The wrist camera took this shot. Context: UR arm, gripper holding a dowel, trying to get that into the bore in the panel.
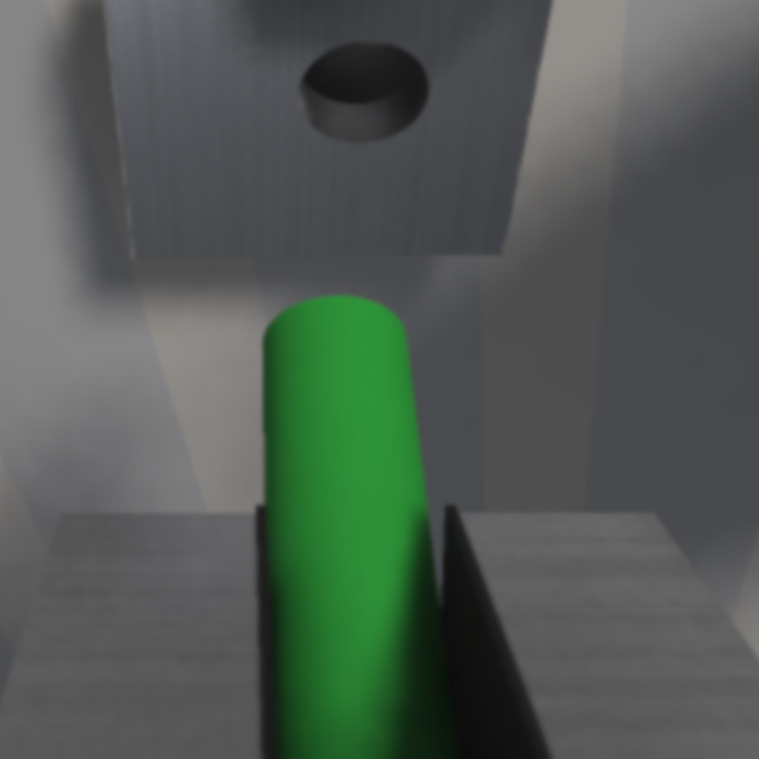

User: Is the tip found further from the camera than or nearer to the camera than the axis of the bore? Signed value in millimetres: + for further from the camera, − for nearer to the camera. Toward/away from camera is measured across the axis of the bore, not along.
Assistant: 2.3
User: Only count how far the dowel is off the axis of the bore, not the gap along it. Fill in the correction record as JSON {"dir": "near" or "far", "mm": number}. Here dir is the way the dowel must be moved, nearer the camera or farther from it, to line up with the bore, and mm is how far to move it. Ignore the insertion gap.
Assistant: {"dir": "near", "mm": 2.3}
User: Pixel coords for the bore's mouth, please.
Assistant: (363, 93)
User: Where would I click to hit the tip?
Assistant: (334, 343)
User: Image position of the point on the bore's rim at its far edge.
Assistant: (367, 142)
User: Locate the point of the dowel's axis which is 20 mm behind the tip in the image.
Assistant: (350, 579)
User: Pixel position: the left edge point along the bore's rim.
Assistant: (298, 100)
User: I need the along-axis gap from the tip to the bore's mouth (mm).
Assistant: 27.4
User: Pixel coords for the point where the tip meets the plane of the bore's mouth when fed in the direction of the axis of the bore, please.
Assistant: (318, 117)
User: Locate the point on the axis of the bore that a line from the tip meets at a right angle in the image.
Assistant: (389, 319)
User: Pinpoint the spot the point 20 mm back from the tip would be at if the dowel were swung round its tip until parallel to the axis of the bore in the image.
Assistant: (350, 579)
